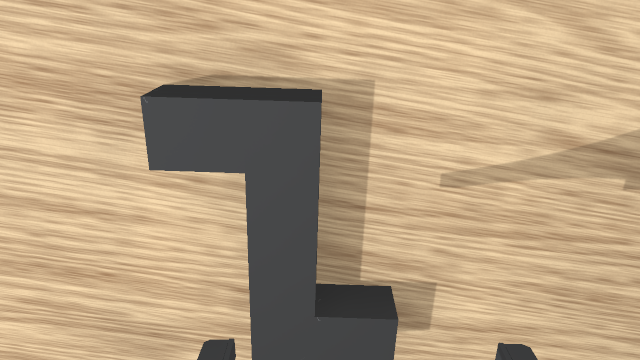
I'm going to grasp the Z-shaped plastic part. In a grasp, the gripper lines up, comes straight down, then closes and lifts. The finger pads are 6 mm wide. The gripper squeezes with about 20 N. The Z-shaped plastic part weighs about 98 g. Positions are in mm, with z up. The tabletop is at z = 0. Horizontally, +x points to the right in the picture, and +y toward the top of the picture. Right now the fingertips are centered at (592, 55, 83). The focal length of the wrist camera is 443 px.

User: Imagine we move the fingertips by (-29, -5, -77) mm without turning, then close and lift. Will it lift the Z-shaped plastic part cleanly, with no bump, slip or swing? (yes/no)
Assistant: yes

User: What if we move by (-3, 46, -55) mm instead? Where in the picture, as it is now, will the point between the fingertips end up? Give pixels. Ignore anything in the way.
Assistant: (348, 113)

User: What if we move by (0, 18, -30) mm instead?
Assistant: (359, 226)

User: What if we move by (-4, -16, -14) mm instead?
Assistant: (346, 357)

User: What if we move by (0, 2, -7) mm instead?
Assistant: (363, 325)
